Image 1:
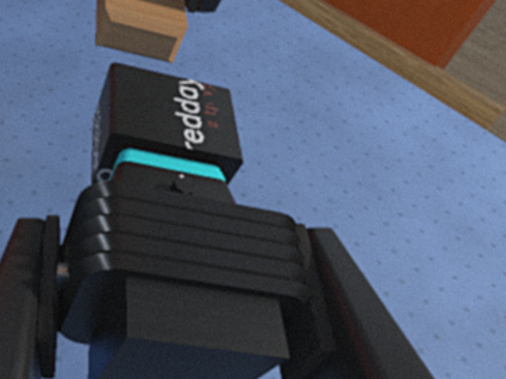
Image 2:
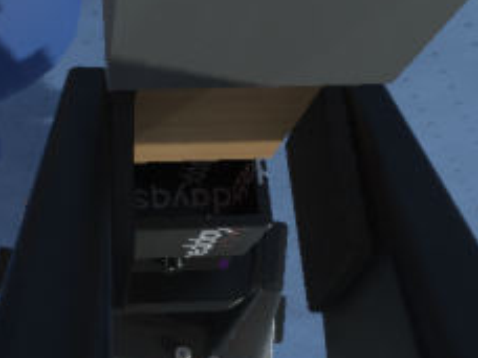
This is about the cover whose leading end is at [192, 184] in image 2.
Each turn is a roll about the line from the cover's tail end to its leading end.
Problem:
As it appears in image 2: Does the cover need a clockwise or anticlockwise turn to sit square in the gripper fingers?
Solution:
Clockwise
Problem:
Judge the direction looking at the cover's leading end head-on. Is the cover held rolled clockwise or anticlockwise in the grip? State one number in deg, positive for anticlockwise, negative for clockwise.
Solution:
12
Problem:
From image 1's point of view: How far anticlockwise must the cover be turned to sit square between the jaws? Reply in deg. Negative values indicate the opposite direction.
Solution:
12
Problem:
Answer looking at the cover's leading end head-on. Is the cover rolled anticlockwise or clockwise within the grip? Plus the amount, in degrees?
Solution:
Anticlockwise, 12°
